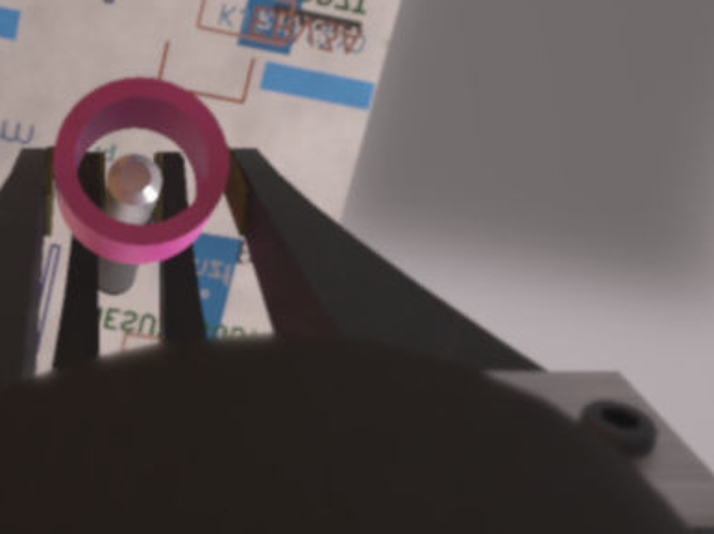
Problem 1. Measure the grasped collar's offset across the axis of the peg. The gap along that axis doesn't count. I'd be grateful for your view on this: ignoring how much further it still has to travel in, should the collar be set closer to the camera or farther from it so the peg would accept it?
farther

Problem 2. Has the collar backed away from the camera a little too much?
No
